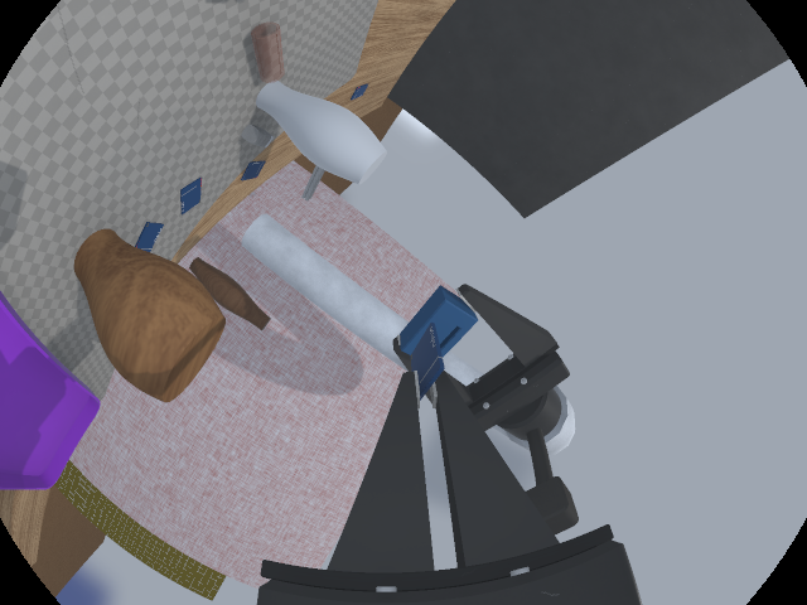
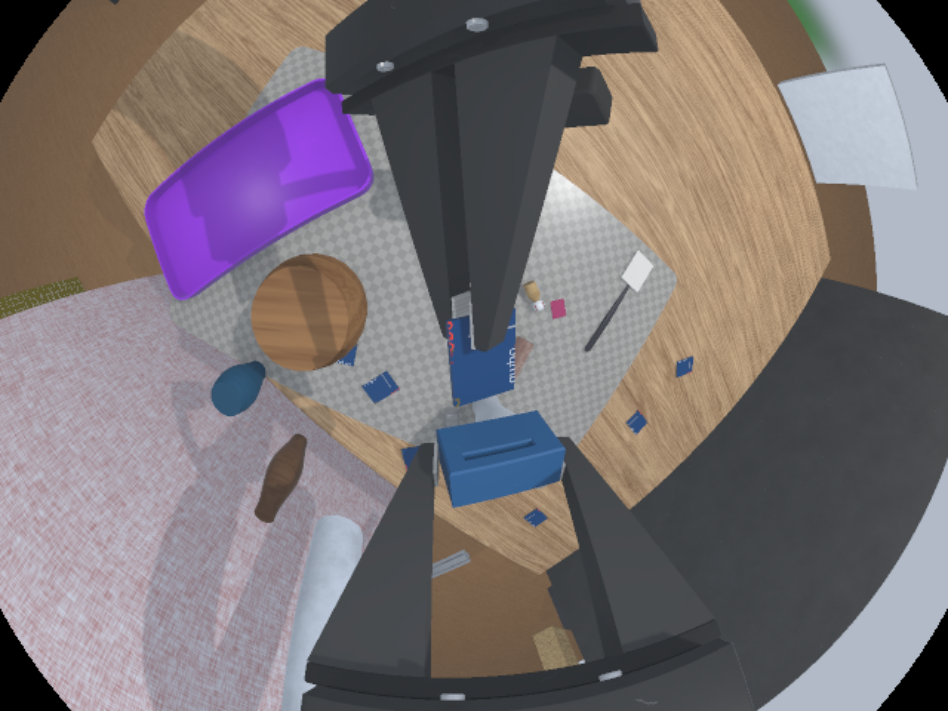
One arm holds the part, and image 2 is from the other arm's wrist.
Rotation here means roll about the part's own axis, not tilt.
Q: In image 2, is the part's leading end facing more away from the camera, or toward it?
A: Away

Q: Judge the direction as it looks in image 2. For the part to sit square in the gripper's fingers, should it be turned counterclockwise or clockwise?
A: Counterclockwise

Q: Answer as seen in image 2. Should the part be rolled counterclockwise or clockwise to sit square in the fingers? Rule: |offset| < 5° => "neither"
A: Counterclockwise
